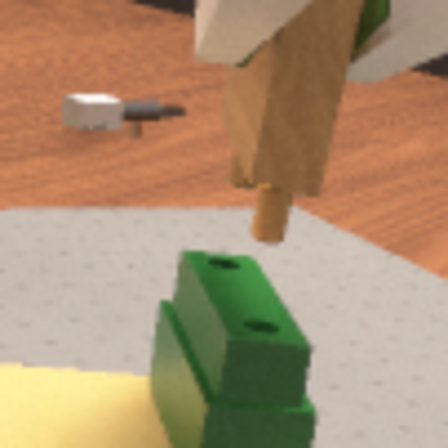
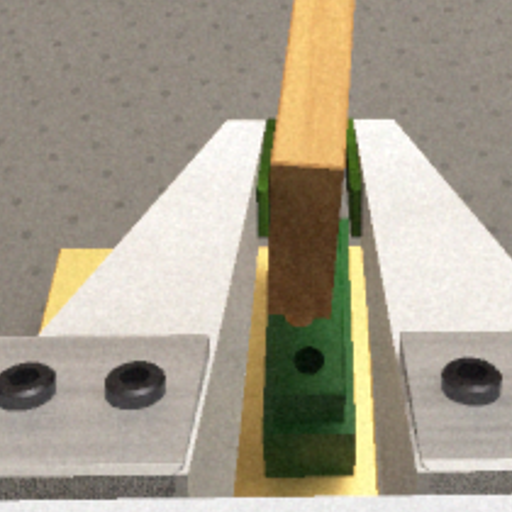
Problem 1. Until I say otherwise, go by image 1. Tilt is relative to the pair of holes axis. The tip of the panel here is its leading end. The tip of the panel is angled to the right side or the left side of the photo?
It is angled to the left side.

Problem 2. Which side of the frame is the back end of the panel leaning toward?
Right
